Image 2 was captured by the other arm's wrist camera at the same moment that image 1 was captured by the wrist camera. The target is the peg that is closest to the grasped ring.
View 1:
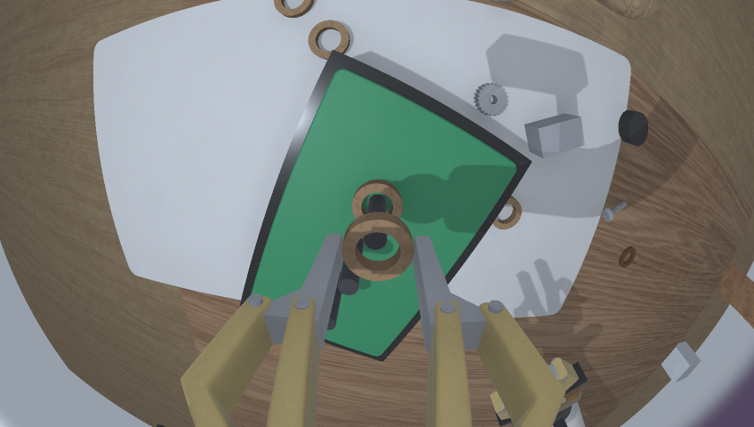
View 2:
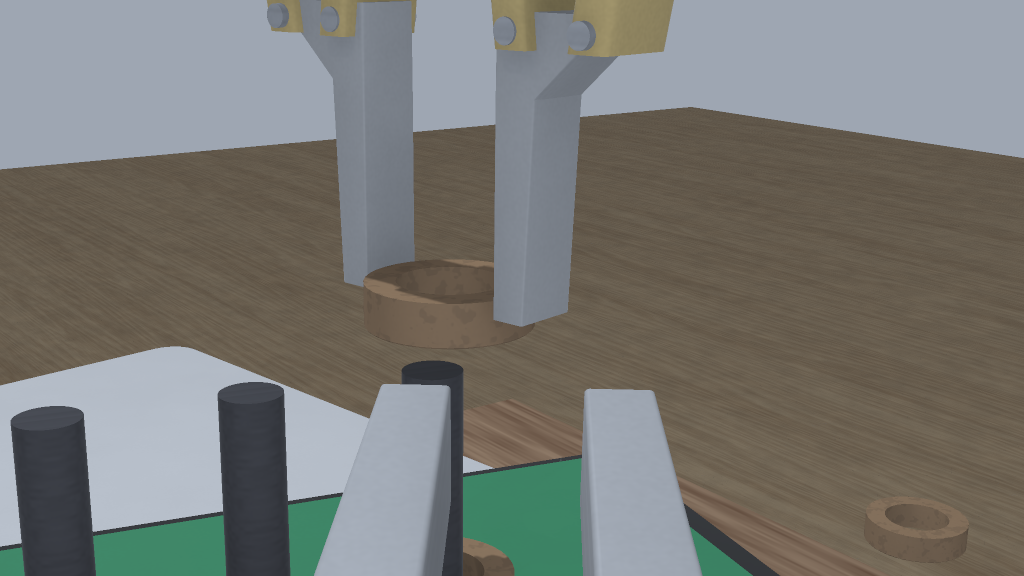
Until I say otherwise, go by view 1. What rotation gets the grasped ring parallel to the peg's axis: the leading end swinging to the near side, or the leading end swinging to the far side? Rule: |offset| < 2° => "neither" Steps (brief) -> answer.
Leading end at (378, 242)
10 mm back along its center line: (377, 254)
If it were straight, that would be at (377, 254)
The difference has a component of 0.1 px to the far side
At about 1.96 px/mm, that's 0.1 / 1.96 = 0.1 mm
Its tail end leans asin(0.1 / 10) = 1° that way, so its leading end points to the near side
Answer: neither
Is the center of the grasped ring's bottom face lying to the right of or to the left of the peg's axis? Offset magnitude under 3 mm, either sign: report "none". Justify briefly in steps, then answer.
Leading end at (378, 242), peg at (375, 239)
Gap along the axis ≈ 8.6 mm
Pushed straight on, it lands at (378, 234)
Its miss has a component of 2.7 px right
Scale that way ≈ 2.04 px/mm
Offset = 2.7 / 2.04 = 1.3 mm
Answer: none
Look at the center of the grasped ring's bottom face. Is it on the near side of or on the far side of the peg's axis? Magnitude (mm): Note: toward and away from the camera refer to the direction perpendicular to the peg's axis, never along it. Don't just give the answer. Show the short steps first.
View 1: leading end at (378, 242), peg at (375, 239)
View 2: leading end at (449, 323), peg at (432, 370)
Let g be the gap along the axis, d the offset away from view 1's camera, and s the offset to the right in view 1
s ≈ 1.3 mm
In view 1 it looks 1.4 mm out along the axis: 0.49 g + 0.87 d - 0.01 s = 1.4
In view 2 it looks 8.6 mm out along the axis: 0.95 g - 0.22 d - 0.23 s = 8.6
Solving: g = 8.6 mm, d = -3.2 mm
Answer: 3.2 mm to the near side
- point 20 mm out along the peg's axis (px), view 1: (374, 262)
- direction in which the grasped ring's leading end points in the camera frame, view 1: [0.02, -0.41, 0.91]
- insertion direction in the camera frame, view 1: [0.02, -0.41, 0.91]
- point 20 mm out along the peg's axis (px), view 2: (432, 265)
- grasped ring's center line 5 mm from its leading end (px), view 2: (449, 297)
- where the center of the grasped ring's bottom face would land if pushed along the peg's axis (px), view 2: (449, 367)
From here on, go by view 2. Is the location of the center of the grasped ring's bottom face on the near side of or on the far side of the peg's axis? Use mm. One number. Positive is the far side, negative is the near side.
1.4
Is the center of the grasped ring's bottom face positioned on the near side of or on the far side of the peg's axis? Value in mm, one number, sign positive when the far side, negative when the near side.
1.4
